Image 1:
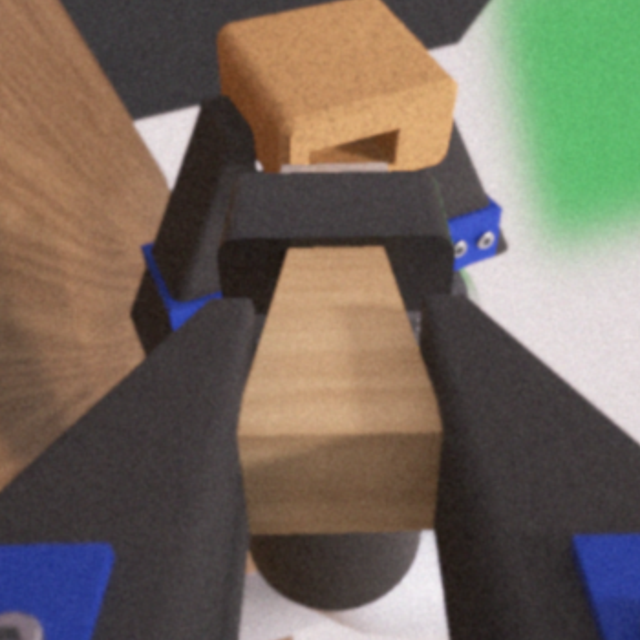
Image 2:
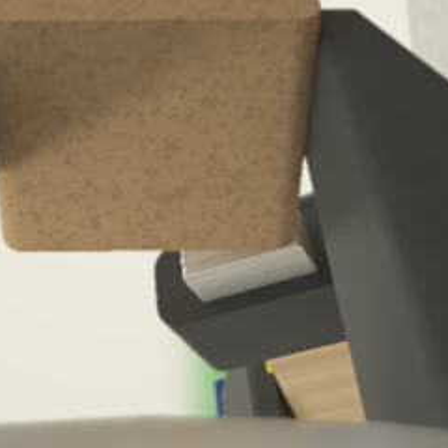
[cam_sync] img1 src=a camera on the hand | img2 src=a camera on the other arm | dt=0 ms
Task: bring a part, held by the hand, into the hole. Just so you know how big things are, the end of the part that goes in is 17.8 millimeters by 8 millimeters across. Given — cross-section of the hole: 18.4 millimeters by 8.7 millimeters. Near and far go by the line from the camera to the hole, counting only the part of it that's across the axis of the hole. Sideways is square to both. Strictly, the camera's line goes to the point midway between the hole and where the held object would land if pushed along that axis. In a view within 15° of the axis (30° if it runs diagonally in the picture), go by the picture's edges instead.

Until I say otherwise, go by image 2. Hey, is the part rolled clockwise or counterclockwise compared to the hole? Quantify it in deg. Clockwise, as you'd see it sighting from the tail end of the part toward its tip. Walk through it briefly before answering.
Across its tip, its midline runs from (181, 251) to (291, 219)
Matched to the hole, that would run from (181, 251) to (291, 219)
So it's rolled about 0°
=> 0°
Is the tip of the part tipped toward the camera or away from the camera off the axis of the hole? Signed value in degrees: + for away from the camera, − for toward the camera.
-19
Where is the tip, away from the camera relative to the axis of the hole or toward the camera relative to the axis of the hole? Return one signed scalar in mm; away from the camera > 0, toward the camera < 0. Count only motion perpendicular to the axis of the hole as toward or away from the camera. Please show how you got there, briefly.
Image 2: tip at (235, 235), hole at (179, 209)
Image 1: tip at (334, 184), hole at (353, 159)
Let g be the gap along the axis, d the offset away from image 2's camera, and s the offset to the right in image 2
s ≈ 7.9 mm
In image 2 it looks 3.4 mm out along the axis: 0.73 g - 0.68 d + 0.04 s = 3.4
In image 1 it looks -5.0 mm across the axis (right is positive): 0.41 d - 0.91 s = -5.0
Solving: g = 9.2 mm, d = 5.3 mm
=> 5.3
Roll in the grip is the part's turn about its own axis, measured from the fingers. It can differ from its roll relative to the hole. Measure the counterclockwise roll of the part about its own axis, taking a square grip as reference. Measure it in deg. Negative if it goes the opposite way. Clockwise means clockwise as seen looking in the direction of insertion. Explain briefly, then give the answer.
Across its tip, its midline runs from (181, 251) to (291, 219)
Square in the fingers, that would run from (181, 251) to (291, 219)
So it's rolled about 0°
=> 0
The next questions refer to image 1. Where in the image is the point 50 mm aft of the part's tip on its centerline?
(338, 380)
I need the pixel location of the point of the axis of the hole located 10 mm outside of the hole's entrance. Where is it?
(377, 193)
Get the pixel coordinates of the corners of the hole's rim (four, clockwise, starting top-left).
(308, 153), (398, 129), (394, 165), (308, 189)
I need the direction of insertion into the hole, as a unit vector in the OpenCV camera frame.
[-0.43, -0.71, 0.57]
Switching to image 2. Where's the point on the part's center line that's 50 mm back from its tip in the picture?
(327, 358)
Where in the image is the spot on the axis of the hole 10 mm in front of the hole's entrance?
(178, 264)
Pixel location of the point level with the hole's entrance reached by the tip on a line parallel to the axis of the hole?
(238, 185)
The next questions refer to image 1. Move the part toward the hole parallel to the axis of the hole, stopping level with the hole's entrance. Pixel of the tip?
(312, 151)
